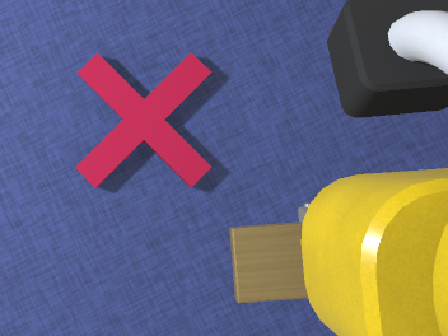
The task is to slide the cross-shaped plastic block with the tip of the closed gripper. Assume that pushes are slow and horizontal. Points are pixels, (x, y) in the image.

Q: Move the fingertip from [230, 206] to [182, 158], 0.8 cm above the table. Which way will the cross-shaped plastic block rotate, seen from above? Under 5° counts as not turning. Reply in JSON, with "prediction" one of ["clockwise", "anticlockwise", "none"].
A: {"prediction": "none"}
